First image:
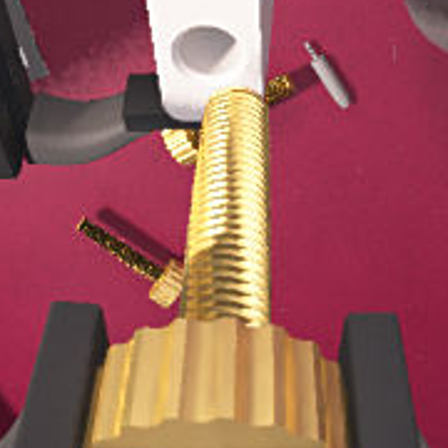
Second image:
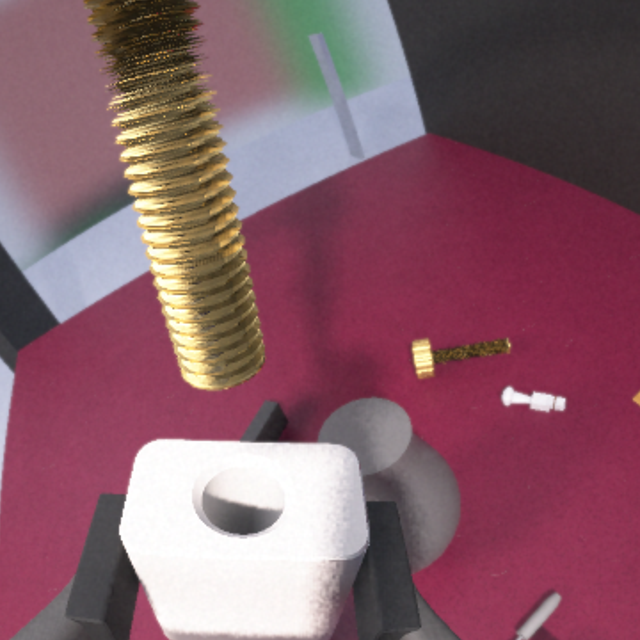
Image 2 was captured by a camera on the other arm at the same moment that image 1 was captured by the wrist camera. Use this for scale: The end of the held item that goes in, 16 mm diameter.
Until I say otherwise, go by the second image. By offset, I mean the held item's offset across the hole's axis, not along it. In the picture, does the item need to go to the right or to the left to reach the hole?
It needs to go to the right.
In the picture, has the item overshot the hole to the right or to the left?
It has overshot to the left.
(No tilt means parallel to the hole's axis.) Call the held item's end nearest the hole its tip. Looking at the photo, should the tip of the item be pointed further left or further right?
It should be pointed further left.
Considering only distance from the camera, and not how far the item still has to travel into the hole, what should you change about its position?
Move it closer to the camera
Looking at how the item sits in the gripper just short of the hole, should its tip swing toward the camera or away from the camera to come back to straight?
Its tip should swing 4.5° away from the camera.
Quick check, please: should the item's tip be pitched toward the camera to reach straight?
No
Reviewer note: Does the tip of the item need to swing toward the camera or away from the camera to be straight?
The tip needs to swing 4.5° away from the camera.
